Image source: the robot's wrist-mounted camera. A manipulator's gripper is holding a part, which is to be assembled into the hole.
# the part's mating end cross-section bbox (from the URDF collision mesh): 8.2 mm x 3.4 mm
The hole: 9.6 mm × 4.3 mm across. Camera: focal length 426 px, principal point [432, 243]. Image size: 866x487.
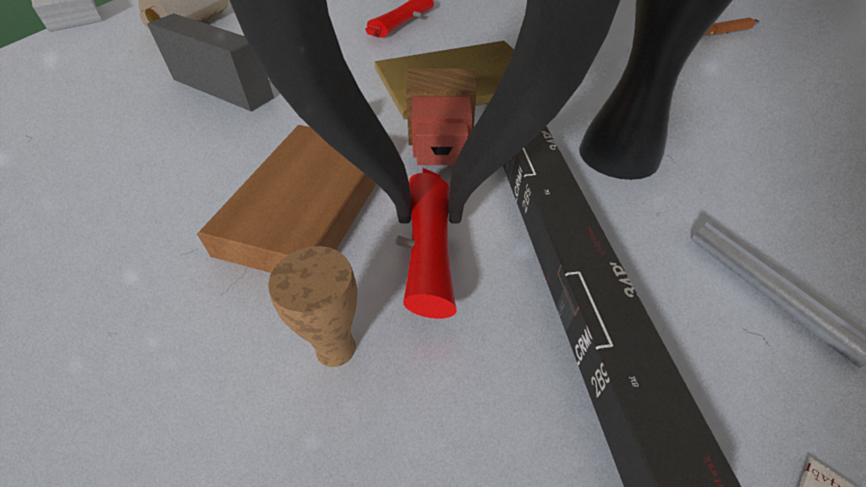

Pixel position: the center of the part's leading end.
[429, 174]
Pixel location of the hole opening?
[441, 150]
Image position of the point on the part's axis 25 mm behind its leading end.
[429, 216]
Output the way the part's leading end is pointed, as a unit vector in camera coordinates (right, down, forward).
[-0.01, -0.73, 0.69]
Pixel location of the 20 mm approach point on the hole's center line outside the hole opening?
[442, 182]
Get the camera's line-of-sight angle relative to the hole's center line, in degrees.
36°
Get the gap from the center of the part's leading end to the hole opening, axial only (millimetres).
11 mm
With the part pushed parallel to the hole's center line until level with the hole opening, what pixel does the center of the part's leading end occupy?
[429, 157]
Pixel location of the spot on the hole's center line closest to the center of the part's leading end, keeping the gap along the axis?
[442, 167]
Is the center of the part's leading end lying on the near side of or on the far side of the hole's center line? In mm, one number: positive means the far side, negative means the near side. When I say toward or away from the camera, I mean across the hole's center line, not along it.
3
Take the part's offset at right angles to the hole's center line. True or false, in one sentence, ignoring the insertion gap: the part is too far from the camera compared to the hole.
True, it is too far from the camera.
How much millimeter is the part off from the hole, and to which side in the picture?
5 mm to the left
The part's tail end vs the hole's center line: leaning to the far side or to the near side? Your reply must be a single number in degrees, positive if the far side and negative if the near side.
-2
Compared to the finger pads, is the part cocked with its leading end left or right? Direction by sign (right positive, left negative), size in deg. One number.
0
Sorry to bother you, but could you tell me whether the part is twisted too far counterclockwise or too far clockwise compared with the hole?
Clockwise
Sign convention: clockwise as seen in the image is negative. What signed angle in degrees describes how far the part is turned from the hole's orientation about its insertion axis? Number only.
-28
